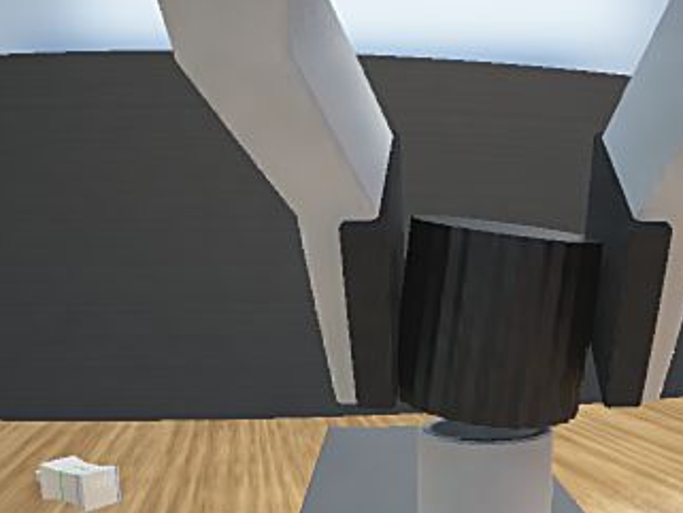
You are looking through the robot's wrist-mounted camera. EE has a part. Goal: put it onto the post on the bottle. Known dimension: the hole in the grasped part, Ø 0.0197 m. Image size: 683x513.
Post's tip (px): (485, 427)
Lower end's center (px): (484, 398)
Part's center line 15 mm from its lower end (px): (500, 288)
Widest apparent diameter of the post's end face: 135 px
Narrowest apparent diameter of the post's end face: 27 px
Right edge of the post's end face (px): (552, 426)
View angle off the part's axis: 74°
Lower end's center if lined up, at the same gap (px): (485, 396)
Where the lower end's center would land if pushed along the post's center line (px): (484, 428)
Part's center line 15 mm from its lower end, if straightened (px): (485, 286)
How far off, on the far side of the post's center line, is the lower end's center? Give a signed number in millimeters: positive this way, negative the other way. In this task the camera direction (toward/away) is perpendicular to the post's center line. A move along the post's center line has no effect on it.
-1.1
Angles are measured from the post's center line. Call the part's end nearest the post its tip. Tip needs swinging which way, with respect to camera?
Toward the camera.
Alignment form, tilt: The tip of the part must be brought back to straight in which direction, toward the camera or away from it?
The tip must be brought back 6° toward the camera.
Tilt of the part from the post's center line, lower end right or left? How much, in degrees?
7° left
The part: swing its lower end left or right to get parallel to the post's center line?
Right
